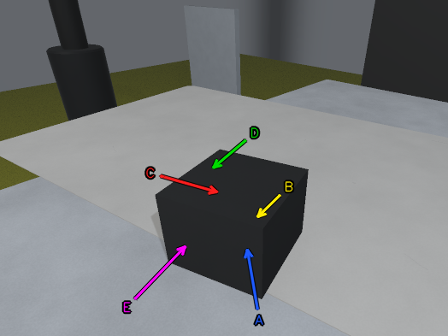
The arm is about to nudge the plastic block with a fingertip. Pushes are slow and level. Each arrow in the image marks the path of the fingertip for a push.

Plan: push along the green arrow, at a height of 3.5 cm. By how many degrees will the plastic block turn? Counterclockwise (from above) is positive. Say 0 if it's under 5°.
22
